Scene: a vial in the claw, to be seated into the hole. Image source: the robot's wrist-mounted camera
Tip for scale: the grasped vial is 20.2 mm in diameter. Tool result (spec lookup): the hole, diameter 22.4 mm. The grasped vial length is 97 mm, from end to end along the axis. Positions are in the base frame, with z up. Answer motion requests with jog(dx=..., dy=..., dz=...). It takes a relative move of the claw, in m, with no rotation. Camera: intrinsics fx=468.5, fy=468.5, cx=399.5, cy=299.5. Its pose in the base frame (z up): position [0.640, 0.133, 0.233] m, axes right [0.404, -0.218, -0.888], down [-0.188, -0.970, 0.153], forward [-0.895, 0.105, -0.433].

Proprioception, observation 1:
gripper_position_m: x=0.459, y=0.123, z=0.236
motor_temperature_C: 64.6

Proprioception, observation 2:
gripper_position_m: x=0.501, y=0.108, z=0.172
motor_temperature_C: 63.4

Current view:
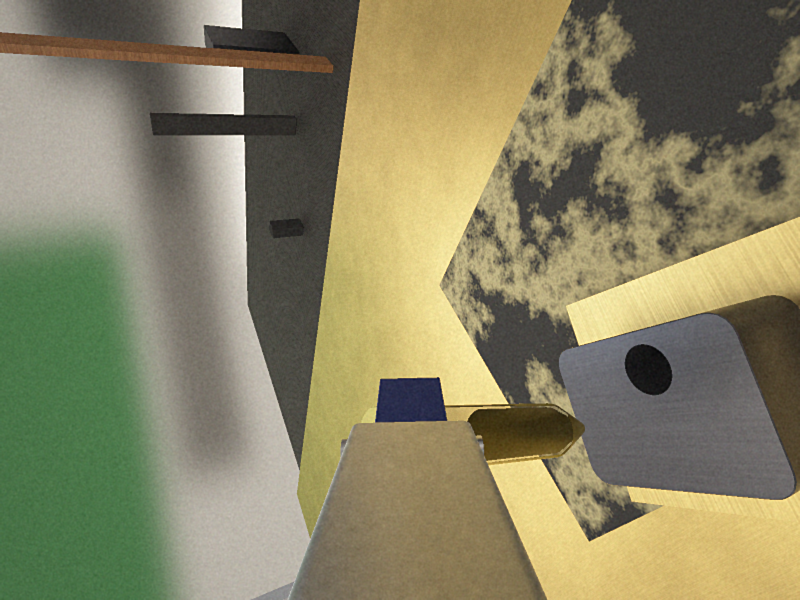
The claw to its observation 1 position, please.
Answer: jog(dx=-0.042, dy=0.015, dz=0.064)

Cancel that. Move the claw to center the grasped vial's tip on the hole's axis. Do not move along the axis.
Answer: jog(dx=0.007, dy=0.015, dz=0.000)
